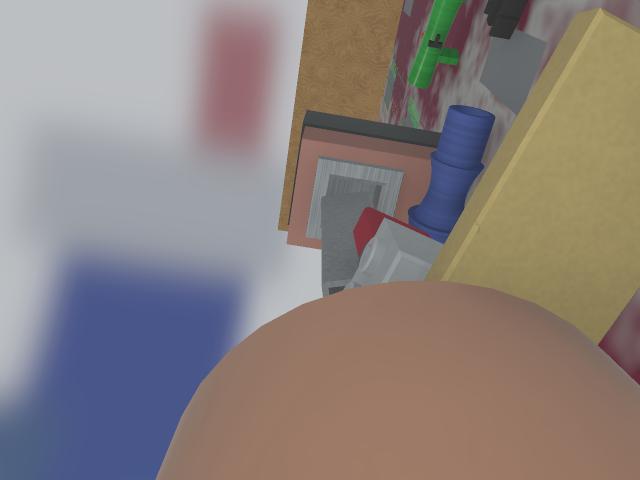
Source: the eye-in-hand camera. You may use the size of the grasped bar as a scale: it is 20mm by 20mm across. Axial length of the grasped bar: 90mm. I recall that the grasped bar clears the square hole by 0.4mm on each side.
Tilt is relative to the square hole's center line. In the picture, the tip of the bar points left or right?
left

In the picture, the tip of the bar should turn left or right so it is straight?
right

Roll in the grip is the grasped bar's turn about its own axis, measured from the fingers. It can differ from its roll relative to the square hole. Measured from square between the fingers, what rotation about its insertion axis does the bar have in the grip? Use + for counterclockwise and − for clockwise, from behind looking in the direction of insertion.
32°

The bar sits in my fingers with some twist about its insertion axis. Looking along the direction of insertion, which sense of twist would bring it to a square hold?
Clockwise

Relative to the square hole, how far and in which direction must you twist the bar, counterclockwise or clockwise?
Twist it 16° clockwise.

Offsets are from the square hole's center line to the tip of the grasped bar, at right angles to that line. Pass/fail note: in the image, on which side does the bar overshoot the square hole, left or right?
Left

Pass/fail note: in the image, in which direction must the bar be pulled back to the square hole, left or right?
Right

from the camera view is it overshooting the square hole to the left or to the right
to the left

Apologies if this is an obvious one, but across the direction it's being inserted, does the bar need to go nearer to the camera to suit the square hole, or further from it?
nearer

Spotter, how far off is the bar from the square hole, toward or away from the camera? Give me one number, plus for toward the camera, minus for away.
-2.8 mm

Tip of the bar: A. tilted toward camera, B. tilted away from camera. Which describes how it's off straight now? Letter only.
B

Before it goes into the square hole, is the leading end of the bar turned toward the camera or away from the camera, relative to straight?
away
